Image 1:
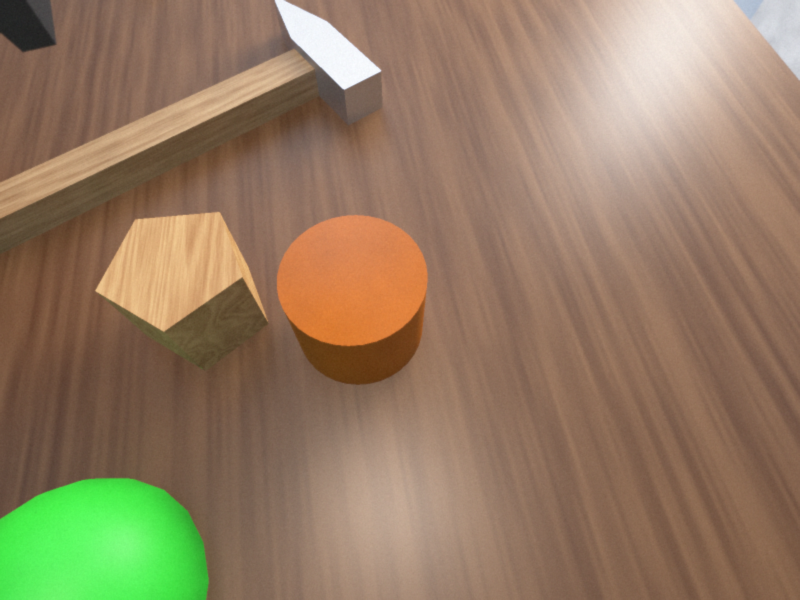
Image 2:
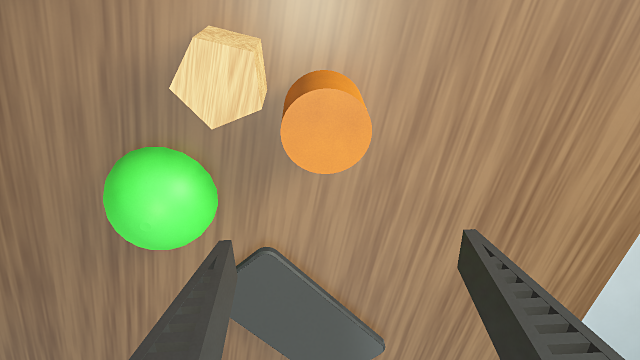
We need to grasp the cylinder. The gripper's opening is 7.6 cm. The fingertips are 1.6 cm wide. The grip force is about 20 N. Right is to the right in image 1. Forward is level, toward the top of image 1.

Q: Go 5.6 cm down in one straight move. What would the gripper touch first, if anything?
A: Nothing
